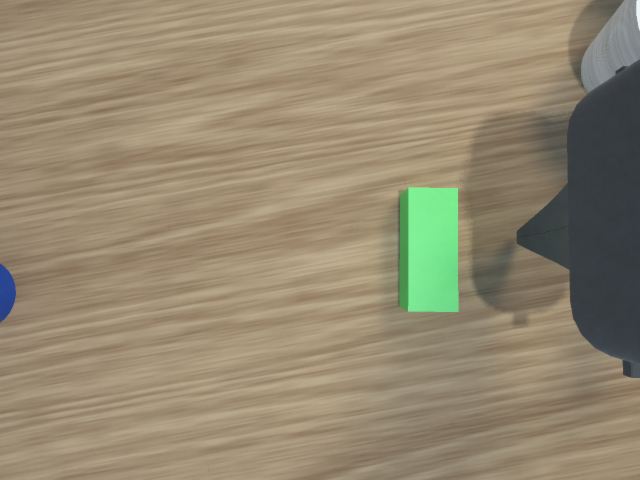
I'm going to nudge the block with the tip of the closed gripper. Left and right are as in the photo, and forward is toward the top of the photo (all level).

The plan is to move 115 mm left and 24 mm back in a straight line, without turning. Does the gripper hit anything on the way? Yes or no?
Yes
